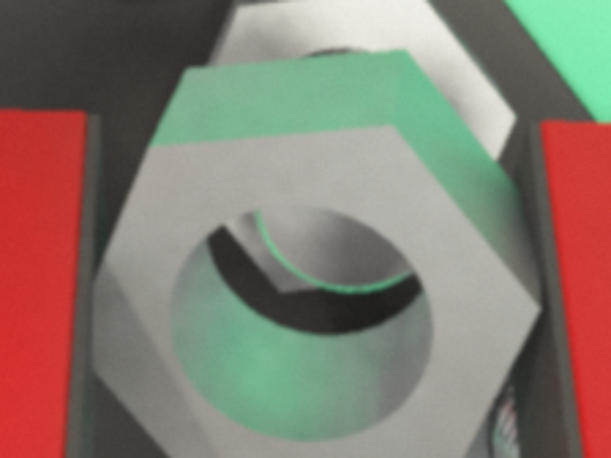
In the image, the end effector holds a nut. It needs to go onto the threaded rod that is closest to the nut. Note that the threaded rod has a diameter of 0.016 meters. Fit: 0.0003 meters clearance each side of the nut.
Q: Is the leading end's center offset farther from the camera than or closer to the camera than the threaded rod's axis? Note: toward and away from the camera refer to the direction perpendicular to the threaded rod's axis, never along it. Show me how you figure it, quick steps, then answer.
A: Leading end at (322, 230), threaded rod at (353, 197)
Gap along the axis ≈ 13.8 mm
Pushed straight on, it lands at (317, 176)
Its miss has a component of 24.8 px closer to the camera
Scale that way ≈ 12.59 px/mm
Offset = 24.8 / 12.59 = 2.0 mm
=> Closer

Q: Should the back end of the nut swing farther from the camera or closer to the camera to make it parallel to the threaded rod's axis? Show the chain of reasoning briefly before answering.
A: Leading end at (322, 230)
10 mm back along its center line: (306, 298)
If it were straight, that would be at (326, 277)
The difference has a component of 20.3 px farther from the camera
At about 14.98 px/mm, that's 20.3 / 14.98 = 1.4 mm
Its back end leans asin(1.4 / 10) = 8° that way, so its leading end points closer to the camera
=> Closer

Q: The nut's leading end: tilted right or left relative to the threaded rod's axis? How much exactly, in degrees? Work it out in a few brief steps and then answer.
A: Leading end at (322, 230)
10 mm back along its center line: (306, 298)
If it were straight, that would be at (326, 277)
The difference has a component of 22.5 px left
At about 15.7 px/mm, that's 22.5 / 15.7 = 1.4 mm
Its back end leans asin(1.4 / 10) = 8° that way, so its leading end points right
=> Right, 8 deg
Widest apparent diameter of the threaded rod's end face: 188 px
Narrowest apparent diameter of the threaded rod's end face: 180 px
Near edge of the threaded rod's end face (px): (342, 106)
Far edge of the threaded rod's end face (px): (363, 286)
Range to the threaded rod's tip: 13.9 cm
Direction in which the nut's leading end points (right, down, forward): [0.12, -0.34, 0.93]
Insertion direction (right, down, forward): [-0.01, -0.19, 0.98]
